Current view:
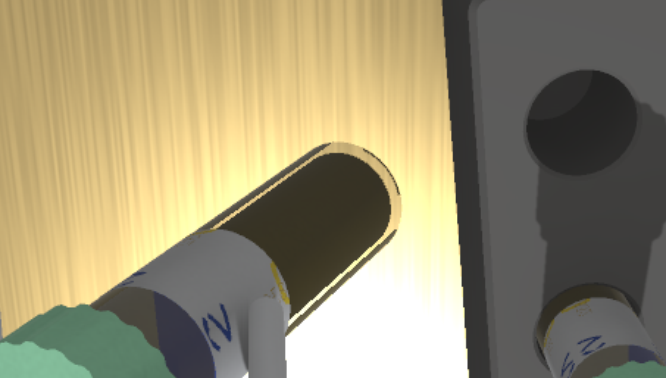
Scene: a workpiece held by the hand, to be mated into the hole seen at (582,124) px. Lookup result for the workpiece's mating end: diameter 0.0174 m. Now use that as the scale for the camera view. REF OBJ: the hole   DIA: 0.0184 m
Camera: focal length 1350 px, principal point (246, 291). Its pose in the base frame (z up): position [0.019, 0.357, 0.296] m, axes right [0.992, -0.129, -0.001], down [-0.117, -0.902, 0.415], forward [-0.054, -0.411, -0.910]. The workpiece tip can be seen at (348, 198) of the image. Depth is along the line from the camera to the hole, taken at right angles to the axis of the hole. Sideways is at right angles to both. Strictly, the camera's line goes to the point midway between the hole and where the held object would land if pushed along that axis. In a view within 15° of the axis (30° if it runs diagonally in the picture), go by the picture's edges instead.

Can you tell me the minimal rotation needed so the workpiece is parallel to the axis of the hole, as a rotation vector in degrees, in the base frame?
[2, 28, 0]

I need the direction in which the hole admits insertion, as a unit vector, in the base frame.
[0.00, 0.00, -1.00]

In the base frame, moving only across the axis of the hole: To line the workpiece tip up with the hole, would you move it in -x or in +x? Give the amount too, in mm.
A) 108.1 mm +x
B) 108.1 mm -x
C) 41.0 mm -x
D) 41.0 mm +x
D

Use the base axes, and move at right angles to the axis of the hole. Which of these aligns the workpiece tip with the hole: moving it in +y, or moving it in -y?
-y

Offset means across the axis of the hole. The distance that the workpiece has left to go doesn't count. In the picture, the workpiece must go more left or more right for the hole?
More right

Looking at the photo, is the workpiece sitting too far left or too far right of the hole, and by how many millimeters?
Too far left, 36.8 mm
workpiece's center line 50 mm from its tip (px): (166, 343)
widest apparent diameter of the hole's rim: 114 px
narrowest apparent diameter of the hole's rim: 102 px
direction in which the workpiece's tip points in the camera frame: [0.47, -0.39, 0.79]
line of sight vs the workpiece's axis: 32 deg
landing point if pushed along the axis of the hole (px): (334, 124)
